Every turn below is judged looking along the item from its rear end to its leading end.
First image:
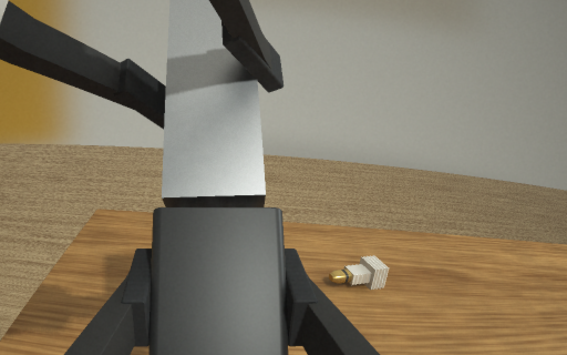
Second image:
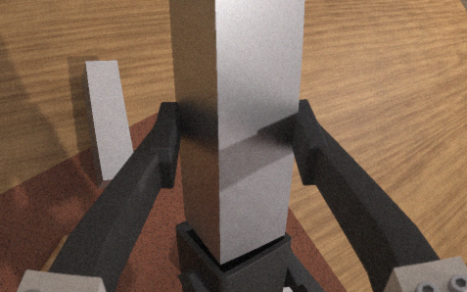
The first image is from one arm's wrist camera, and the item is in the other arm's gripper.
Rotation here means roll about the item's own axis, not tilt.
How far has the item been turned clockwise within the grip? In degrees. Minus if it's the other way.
-29.7
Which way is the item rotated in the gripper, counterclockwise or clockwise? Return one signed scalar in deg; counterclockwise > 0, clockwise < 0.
+29.7
